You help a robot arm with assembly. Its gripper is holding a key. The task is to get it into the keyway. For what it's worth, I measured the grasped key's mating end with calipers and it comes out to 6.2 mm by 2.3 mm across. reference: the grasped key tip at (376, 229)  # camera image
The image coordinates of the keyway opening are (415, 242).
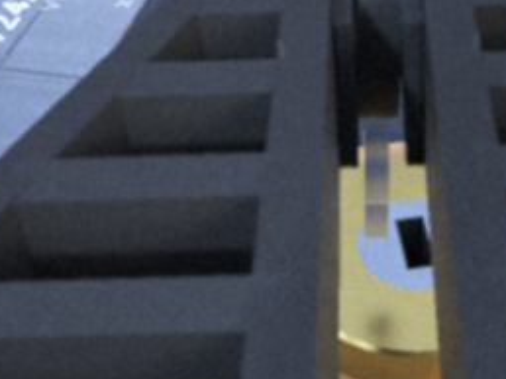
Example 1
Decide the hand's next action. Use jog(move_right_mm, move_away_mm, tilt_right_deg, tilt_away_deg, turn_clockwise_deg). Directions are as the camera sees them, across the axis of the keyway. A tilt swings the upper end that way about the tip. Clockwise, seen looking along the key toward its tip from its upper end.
jog(3.9, 4.6, -2, 1, -9)
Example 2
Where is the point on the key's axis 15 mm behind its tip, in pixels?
(376, 114)
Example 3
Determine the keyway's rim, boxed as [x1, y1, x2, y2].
[394, 216, 436, 270]
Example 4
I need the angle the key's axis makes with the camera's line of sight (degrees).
43
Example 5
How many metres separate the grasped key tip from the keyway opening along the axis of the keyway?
0.0069 m
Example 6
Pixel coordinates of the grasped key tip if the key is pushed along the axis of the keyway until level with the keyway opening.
(378, 278)
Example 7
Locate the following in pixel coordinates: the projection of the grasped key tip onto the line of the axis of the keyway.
(414, 194)
